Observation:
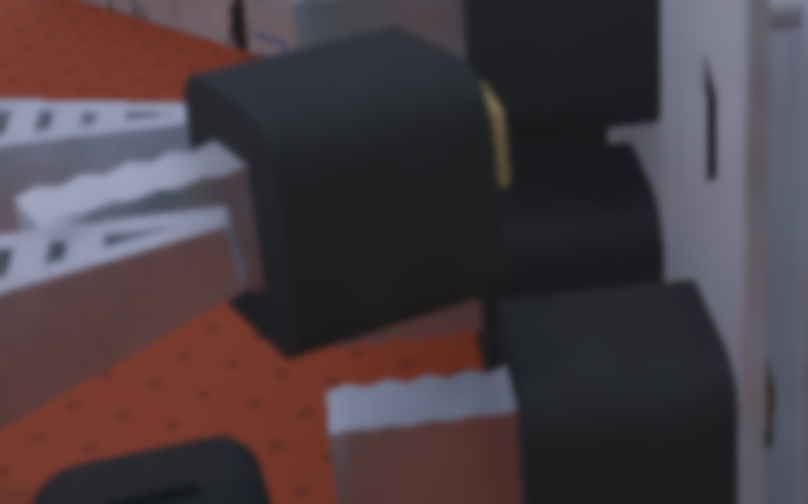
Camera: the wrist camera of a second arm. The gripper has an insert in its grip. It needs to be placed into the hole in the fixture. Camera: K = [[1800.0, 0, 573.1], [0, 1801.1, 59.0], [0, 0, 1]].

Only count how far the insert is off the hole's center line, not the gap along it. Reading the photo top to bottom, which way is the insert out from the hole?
Toward the top

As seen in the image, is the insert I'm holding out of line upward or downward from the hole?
upward

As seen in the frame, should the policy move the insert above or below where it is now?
Below

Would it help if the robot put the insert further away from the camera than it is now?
No

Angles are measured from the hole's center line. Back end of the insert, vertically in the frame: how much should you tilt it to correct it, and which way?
9°, up

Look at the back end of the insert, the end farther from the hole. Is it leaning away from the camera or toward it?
Toward it

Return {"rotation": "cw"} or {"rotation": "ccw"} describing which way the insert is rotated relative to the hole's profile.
{"rotation": "ccw"}

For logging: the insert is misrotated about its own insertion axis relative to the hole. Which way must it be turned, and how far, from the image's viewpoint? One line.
clockwise 5 degrees

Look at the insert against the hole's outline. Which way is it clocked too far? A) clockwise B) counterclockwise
B
